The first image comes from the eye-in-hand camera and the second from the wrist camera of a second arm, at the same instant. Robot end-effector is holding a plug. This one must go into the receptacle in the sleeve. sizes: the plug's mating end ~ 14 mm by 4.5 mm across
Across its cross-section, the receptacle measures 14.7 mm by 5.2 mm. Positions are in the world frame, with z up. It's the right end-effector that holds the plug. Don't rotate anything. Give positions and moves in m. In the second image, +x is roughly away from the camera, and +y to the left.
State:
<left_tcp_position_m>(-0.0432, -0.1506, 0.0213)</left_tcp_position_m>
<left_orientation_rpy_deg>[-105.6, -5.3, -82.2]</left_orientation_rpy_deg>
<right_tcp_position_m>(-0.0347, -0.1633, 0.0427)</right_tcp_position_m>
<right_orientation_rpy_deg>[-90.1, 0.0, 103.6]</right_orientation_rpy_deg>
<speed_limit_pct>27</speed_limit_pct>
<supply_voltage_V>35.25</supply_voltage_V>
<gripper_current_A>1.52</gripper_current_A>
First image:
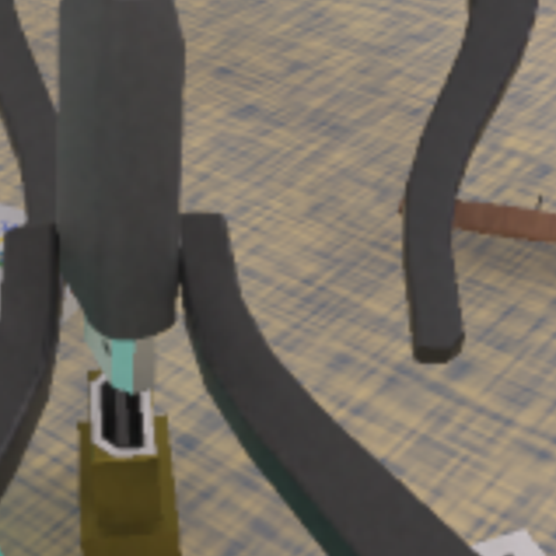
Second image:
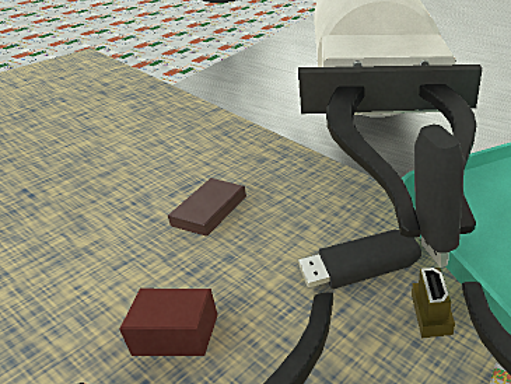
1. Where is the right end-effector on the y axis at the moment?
-0.1633 m
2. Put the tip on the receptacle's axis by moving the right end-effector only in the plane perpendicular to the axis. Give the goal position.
(-0.0391, -0.1641, 0.0427)
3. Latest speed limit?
27%
